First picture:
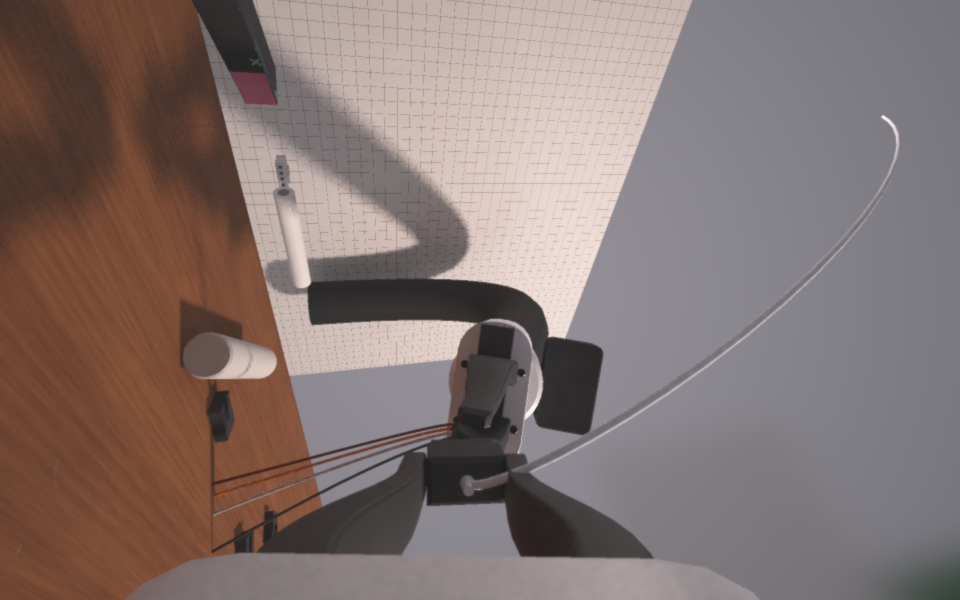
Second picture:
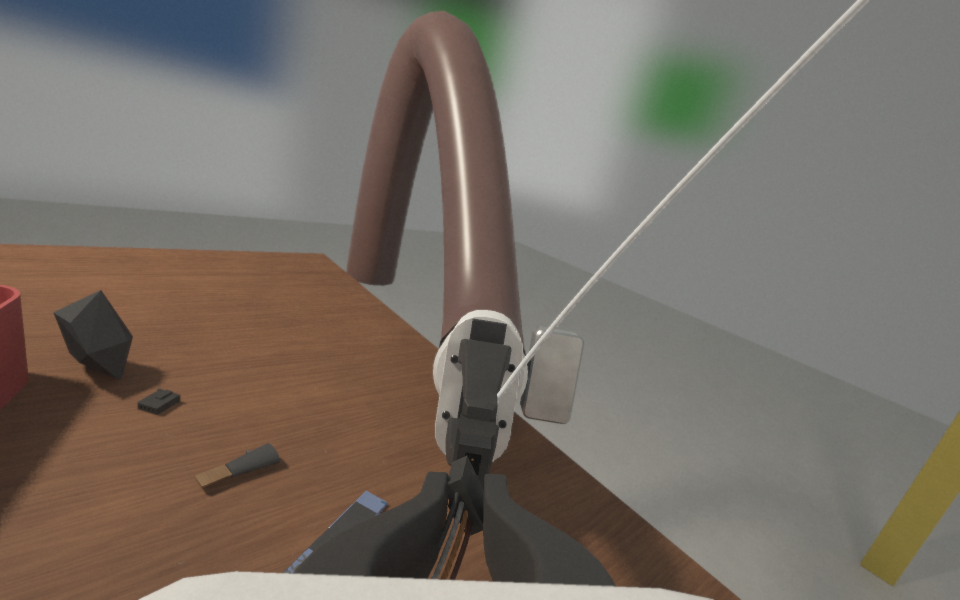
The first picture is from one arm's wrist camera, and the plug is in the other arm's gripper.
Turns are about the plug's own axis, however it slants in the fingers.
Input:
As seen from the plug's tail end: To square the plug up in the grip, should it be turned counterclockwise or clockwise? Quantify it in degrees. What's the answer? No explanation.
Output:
27.4 deg clockwise
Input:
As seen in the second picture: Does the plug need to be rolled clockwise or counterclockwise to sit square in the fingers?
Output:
clockwise
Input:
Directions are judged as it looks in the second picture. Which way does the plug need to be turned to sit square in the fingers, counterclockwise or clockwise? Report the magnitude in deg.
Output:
27.4 deg clockwise
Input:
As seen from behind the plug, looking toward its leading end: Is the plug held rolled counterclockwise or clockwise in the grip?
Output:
counterclockwise
